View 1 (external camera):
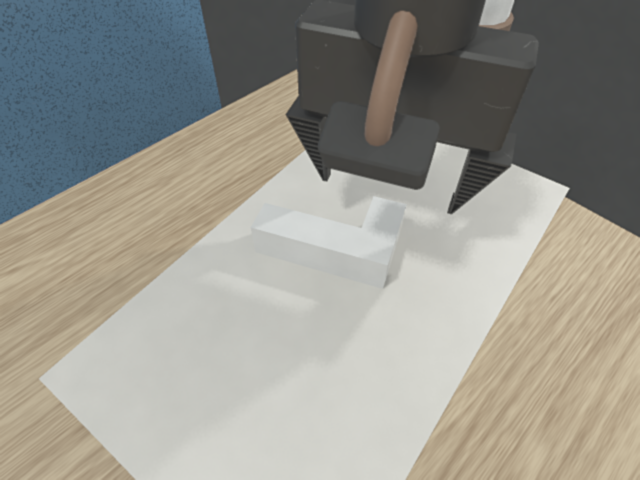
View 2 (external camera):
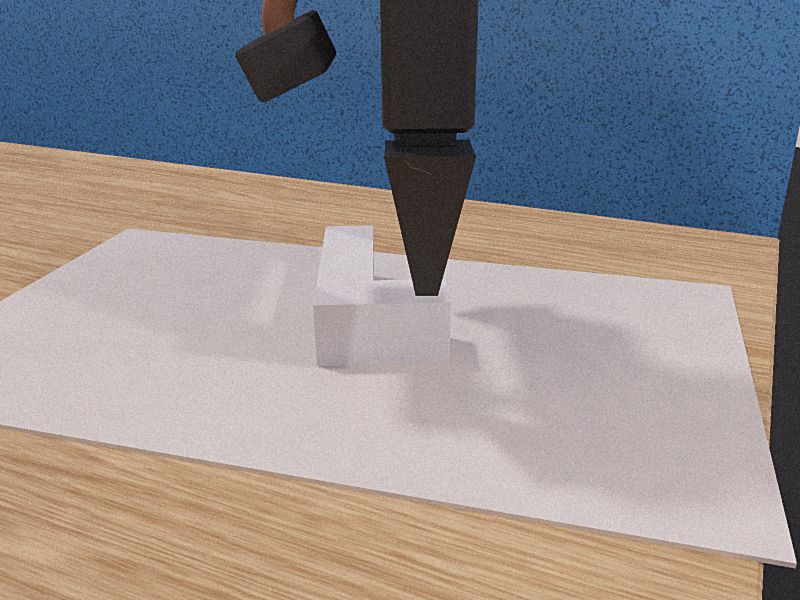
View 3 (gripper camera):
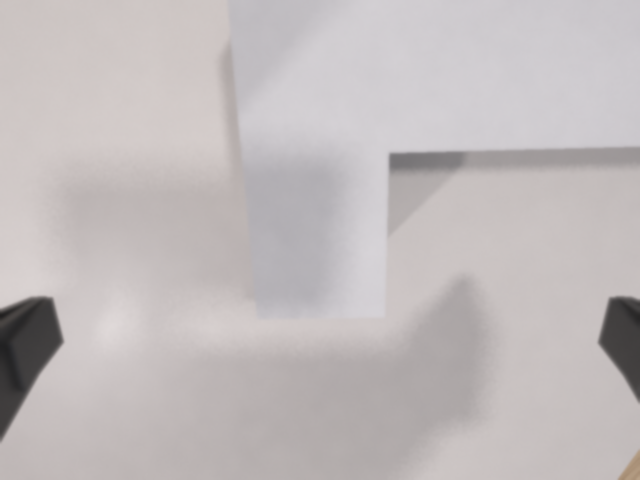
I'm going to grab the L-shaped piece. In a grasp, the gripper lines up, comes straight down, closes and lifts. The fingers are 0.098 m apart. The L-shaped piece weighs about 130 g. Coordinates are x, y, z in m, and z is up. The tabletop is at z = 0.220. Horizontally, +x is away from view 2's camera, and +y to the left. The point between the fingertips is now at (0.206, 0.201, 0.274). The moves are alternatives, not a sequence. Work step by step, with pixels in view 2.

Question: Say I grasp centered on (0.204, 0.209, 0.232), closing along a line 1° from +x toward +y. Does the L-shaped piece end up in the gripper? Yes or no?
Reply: Open fingertips: (405, 289) and (409, 377)
Their height above the table: 0.012 m
Way in: clear.
The fingers overlap it by 0.021 m from their tips.
Width at the pads: 0.028 m
Once gripped, the pads press on it head-on.
Weight: about 130 g
Center of mass: (362, 296), 0.040 m horizontally from the middle of where it's gripped
The pads can hold that.
Answer: Yes

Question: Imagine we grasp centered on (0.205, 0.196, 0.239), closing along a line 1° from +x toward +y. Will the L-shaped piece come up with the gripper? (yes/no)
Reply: Open fingertips: (428, 278) and (437, 363)
Their height above the table: 0.019 m
Way in: clear.
The fingers overlap it by 0.015 m from their tips.
Width at the pads: 0.028 m
Once gripped, the pads press on it head-on.
Weight: about 130 g
Center of mass: (362, 296), 0.049 m horizontally from the middle of where it's gripped
The pads can hold that.
Answer: yes

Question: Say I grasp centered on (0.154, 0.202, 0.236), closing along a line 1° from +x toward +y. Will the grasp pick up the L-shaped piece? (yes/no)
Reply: Open fingertips: (420, 323) and (428, 434)
Their height above the table: 0.016 m
Way in: a finger hits the L-shaped piece at (429, 291).
Answer: no

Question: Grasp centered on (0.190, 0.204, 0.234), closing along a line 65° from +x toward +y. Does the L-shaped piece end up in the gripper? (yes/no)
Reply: Open fingertips: (331, 319) and (512, 357)
Their height above the table: 0.014 m
Way in: a finger hits the L-shaped piece at (334, 282).
Answer: no
